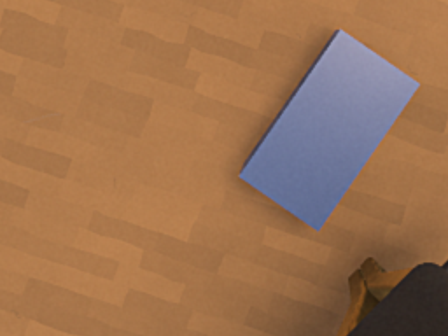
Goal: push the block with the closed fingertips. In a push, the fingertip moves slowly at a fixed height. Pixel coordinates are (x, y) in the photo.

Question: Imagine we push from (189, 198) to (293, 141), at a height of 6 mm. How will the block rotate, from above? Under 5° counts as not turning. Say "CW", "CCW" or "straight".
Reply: straight
